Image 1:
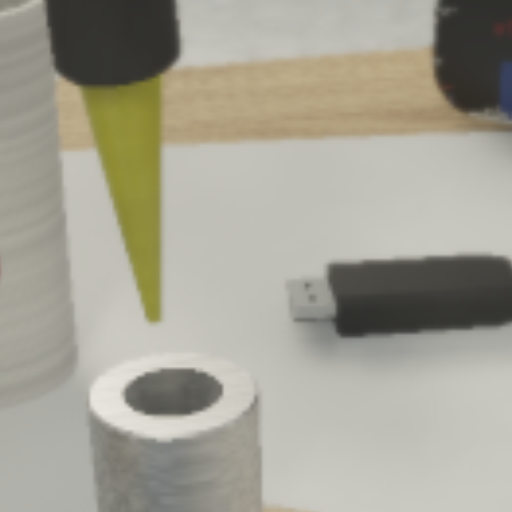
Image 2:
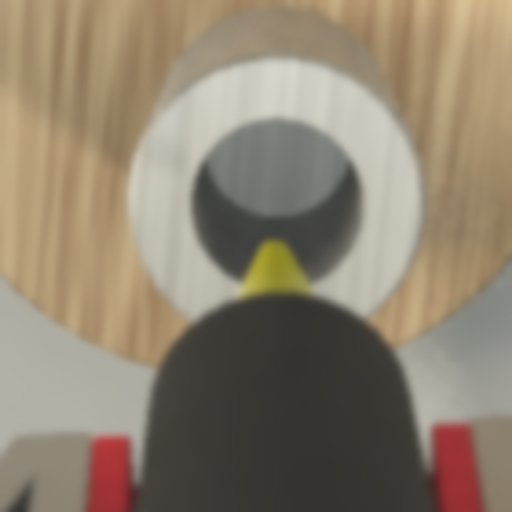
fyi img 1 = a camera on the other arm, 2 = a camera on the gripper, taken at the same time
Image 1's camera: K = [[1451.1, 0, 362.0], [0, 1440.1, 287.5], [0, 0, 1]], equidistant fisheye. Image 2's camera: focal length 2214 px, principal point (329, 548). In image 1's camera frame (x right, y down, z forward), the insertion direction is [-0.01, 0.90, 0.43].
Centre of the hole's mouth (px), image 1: (172, 391)
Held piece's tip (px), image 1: (154, 319)
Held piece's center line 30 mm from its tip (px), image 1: (120, 79)
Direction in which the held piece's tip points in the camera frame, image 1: [0.06, 0.88, 0.47]
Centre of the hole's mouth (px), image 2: (277, 205)
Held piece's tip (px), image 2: (274, 254)
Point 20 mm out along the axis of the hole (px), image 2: (277, 260)
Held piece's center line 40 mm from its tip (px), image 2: (282, 471)
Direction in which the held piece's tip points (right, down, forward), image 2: [-0.03, -0.39, 0.92]
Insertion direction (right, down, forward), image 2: [-0.02, -0.31, 0.95]
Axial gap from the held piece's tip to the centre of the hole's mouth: 10.0 mm
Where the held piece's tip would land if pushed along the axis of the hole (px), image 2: (274, 228)
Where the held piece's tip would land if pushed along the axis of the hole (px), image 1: (159, 393)

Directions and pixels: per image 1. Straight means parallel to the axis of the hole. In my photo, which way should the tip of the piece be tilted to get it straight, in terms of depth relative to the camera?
Toward the camera

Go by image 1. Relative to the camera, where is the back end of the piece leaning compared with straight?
Toward the camera

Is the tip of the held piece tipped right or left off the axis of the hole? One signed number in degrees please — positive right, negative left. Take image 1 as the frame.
4

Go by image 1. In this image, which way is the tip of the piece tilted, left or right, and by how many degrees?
Right, 4 degrees

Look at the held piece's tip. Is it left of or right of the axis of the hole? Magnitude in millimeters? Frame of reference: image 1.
Left, 1.5 mm

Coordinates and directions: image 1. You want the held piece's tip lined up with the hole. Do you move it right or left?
Right
